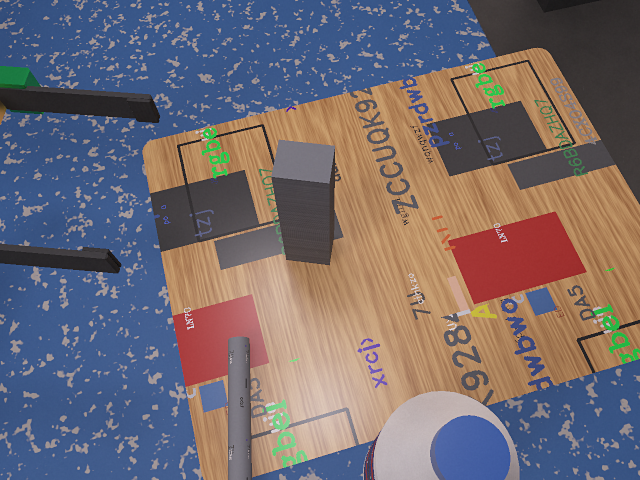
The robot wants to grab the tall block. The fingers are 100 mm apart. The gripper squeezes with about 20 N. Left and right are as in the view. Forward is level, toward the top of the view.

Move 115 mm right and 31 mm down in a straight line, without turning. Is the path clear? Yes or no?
Yes
